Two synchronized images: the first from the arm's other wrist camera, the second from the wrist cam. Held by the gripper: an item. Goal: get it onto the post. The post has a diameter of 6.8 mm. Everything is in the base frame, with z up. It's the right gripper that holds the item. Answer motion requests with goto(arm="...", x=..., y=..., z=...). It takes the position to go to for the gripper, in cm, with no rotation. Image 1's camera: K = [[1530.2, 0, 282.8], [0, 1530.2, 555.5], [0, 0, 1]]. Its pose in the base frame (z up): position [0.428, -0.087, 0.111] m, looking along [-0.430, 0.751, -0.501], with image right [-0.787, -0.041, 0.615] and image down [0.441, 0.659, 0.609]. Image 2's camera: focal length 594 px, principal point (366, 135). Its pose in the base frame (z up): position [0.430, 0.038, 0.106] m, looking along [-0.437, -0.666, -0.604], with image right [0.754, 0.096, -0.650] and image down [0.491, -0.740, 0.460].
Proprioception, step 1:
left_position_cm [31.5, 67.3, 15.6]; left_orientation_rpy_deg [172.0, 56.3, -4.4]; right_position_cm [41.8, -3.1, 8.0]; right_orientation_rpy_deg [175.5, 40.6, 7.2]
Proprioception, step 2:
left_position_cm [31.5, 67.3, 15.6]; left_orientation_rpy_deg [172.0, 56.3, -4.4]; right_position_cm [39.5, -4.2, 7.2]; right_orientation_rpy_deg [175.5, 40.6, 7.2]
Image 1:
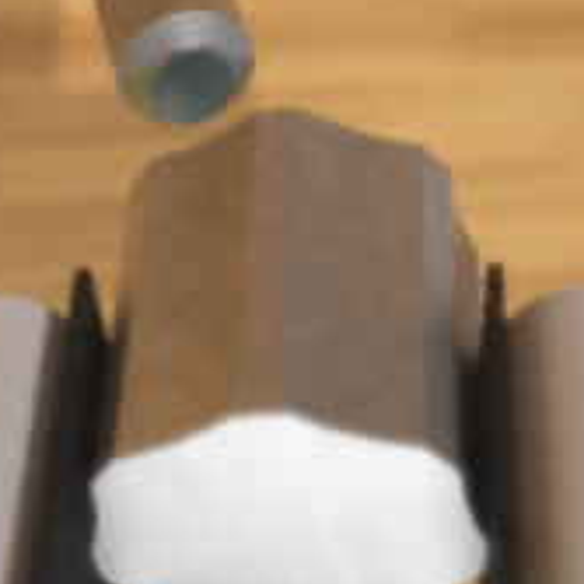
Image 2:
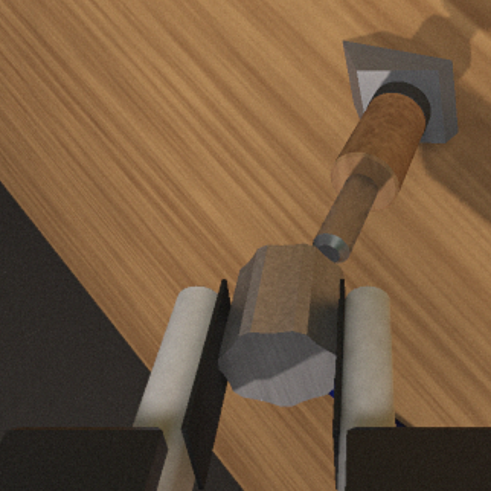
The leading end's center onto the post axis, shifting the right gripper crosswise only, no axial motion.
goto(arm="right", x=39.8, y=-4.4, z=7.1)
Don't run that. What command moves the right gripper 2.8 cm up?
goto(arm="right", x=39.5, y=-4.2, z=10.0)
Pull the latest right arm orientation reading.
[175.5, 40.6, 7.2]
